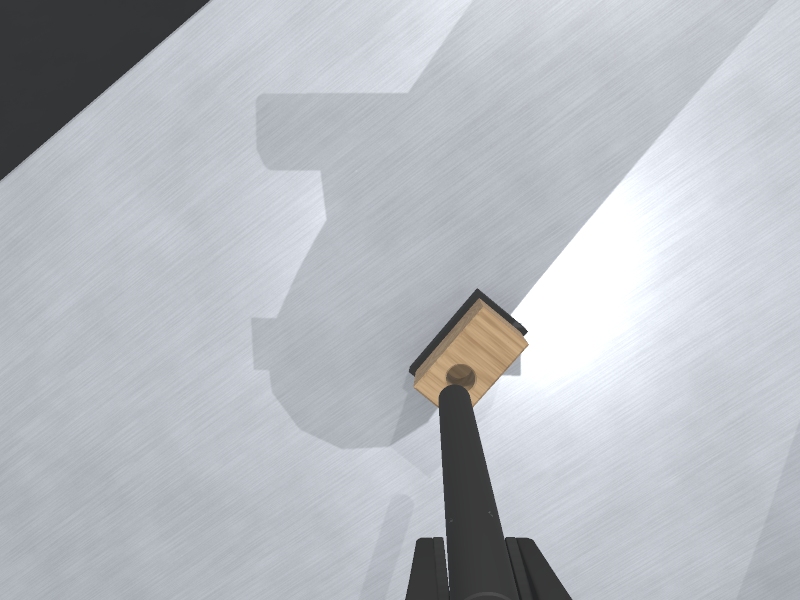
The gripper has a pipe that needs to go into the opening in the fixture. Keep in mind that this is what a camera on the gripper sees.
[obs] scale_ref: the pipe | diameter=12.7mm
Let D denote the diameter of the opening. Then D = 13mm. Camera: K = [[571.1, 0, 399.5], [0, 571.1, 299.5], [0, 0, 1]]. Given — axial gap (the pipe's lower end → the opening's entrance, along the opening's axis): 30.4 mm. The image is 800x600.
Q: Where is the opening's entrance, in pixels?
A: (460, 379)

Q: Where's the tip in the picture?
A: (454, 400)

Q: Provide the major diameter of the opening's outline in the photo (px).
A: 29 px

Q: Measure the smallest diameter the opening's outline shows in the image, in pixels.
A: 28 px

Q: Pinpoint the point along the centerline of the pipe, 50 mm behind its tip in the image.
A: (461, 450)

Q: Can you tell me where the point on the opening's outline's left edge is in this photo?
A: (446, 380)

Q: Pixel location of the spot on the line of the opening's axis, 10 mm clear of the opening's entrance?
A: (461, 386)

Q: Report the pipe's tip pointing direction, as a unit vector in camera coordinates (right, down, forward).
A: [0.05, -0.13, 0.99]

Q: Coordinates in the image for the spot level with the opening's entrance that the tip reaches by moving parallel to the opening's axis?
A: (452, 378)

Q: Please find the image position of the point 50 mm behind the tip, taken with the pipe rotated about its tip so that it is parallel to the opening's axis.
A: (458, 451)

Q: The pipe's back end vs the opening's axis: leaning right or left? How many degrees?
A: right, 1.3 deg

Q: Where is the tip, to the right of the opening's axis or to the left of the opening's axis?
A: left

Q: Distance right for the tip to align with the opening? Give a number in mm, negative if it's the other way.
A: 3.4
